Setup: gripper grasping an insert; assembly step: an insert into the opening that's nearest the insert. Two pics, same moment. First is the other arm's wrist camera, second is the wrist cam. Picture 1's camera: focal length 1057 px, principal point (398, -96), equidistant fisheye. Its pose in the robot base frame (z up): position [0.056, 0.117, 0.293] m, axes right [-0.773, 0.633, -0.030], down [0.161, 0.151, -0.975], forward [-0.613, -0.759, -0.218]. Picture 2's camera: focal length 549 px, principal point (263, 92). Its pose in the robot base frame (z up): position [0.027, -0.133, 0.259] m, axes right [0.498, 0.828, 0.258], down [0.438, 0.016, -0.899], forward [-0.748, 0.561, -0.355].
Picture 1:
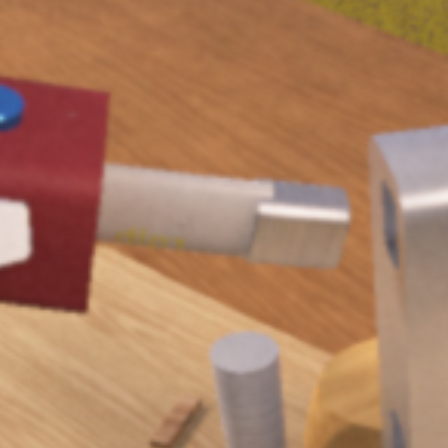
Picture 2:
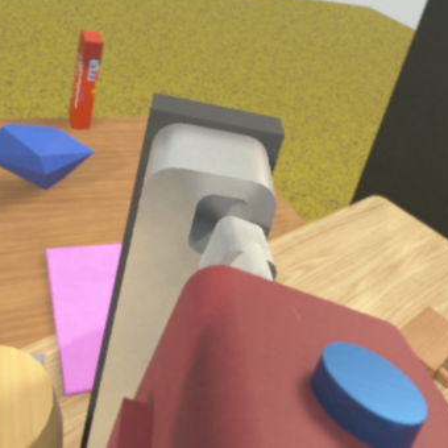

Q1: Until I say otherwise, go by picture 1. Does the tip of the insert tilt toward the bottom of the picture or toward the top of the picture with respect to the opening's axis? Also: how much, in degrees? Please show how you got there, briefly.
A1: Tip at (339, 228)
50 mm back along its center line: (122, 205)
If it were straight, that would be at (123, 252)
The difference has a component of 46.0 px toward the top of the picture
At about 4.41 px/mm, that's 46.0 / 4.41 = 10.4 mm
Its back end leans asin(10.4 / 50) = 12° that way, so its tip points toward the bottom of the picture
Final answer: Down, 12 degrees
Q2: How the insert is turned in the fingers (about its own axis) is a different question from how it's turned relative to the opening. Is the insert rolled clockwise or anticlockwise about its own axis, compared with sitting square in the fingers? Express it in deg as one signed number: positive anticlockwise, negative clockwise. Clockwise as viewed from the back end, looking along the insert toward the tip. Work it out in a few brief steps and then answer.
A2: Across its tip, its midline runs from (331, 255) to (348, 200)
Square in the fingers, that would run from (334, 263) to (344, 193)
So it's rolled about 25° clockwise
Final answer: -25
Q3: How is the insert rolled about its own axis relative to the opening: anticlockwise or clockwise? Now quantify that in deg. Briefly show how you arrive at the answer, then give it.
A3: Across its tip, its midline runs from (331, 255) to (348, 200)
Matched to the opening, that would run from (333, 259) to (346, 196)
So it's rolled about 11° clockwise
Final answer: Clockwise, 11 degrees
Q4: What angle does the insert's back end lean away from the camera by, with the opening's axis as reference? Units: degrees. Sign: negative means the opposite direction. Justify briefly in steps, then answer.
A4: If it were straight, the insert would be seen about 82° from end-on
It's seen about 76° from end-on
Its back end leans 82 - 76 = 6° nearer to the camera, so its tip points further from the camera
Final answer: -6
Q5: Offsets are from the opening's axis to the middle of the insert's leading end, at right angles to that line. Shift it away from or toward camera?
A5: Away
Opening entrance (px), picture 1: (390, 225)
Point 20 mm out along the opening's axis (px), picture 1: (306, 236)
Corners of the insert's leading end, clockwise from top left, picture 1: (343, 183), (352, 217), (335, 273), (328, 238)
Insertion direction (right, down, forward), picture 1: [0.97, -0.08, 0.22]
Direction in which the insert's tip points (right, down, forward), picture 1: [0.95, 0.16, 0.27]
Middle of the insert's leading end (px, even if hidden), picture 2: (231, 249)
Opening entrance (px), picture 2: (219, 226)
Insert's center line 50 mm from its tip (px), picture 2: (256, 377)
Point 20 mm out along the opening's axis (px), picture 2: (220, 275)
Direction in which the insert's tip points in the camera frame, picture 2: [-0.15, -0.16, 0.98]
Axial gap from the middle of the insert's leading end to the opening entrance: 12.4 mm
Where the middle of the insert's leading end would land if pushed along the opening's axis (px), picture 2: (229, 221)
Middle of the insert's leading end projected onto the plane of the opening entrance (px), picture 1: (392, 221)
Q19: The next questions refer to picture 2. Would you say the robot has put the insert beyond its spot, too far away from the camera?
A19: No
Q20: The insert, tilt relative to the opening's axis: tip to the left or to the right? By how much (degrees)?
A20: Left, 4 degrees
